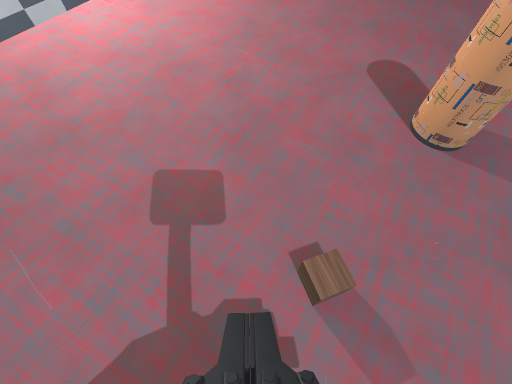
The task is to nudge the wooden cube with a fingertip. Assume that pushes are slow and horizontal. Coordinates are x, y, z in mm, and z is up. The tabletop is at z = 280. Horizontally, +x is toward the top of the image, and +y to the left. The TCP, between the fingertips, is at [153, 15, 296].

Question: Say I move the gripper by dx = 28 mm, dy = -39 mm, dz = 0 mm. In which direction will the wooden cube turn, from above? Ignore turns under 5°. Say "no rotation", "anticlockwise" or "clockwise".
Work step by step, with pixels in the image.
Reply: The push goes from [249, 320] to [311, 272].
In the image, it goes mostly right.
The center of mass is at [324, 277].
The push's line passes above the center of mass.
Pushing right, above the center of mass, turns it clockwise.
Answer: clockwise

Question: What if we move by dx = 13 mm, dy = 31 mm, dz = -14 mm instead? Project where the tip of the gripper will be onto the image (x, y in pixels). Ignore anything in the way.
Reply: [201, 301]
